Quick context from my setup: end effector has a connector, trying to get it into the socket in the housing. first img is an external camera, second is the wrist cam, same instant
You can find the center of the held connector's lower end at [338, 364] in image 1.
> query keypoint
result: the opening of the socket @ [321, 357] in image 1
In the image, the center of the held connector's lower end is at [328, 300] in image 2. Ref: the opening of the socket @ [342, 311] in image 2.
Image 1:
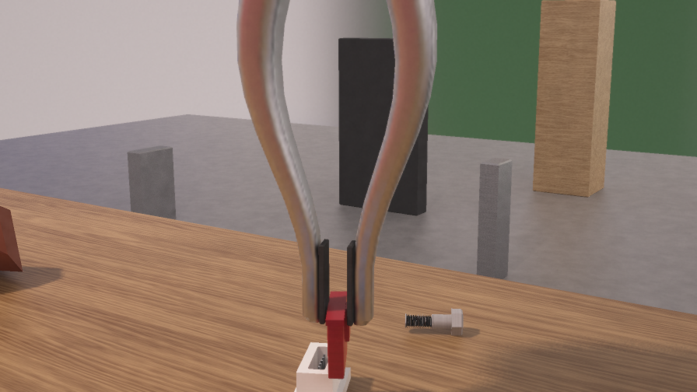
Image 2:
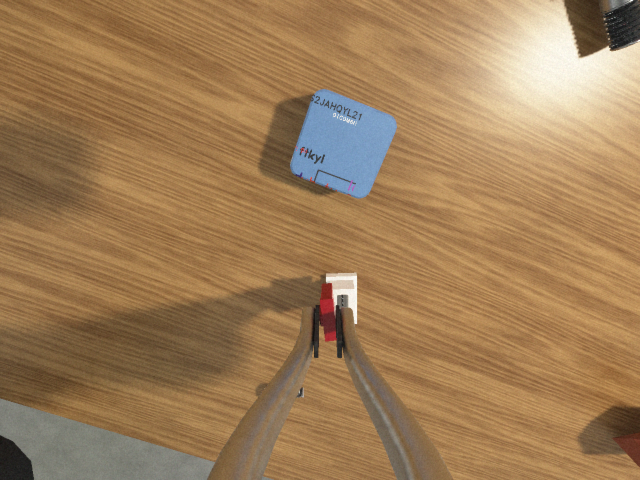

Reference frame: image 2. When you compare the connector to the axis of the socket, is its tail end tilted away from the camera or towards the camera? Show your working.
Leading end at [328, 300]
20 mm back along its center line: [328, 319]
If it were straight, that would be at [329, 324]
The difference has a component of 5.0 px towards the camera
At about 1.97 px/mm, that's 5.0 / 1.97 = 2.5 mm
Its tail end leans asin(2.5 / 20) = 7° that way, so its leading end points away from the camera
=> Towards
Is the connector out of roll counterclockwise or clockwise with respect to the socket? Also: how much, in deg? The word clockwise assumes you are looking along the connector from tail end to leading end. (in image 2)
5 deg counterclockwise
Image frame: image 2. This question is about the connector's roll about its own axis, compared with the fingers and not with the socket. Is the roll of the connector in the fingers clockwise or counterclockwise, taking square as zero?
Counterclockwise
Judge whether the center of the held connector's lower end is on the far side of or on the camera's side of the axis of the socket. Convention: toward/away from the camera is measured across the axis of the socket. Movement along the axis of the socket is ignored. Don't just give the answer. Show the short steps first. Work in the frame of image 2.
Image 2: leading end at [328, 300], socket at [342, 311]
Image 1: leading end at [338, 364], socket at [321, 357]
Let g be the gap along the axis, d the offset away from image 2's camera, and s the offset to the right in image 2
s ≈ -6.6 mm
In image 2 it looks -5.7 mm out along the axis: 0.54 g + 0.84 d + 0.03 s = -5.7
In image 1 it looks -2.1 mm out along the axis: 0.92 g + 0.4 d + 0.06 s = -2.1
Solving: g = 1.4 mm, d = -7.4 mm
=> Camera's side
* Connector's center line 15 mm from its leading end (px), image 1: [337, 322]
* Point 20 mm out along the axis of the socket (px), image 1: [320, 300]
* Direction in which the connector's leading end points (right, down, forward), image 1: [0.01, 0.94, 0.34]
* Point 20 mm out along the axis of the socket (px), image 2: [345, 335]
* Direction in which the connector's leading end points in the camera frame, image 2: [0.03, -0.23, 0.97]
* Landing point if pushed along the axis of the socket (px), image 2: [328, 299]
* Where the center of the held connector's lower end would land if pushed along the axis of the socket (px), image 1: [338, 367]
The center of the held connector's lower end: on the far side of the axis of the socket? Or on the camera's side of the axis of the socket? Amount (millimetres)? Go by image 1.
8.2 mm to the camera's side
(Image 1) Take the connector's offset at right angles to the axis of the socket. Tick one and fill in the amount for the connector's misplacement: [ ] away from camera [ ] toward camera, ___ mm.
Toward camera, 8.2 mm
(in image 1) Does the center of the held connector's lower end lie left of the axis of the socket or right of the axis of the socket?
Right
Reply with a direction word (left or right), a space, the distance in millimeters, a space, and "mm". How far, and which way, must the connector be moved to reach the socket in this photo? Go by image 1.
left 5.5 mm
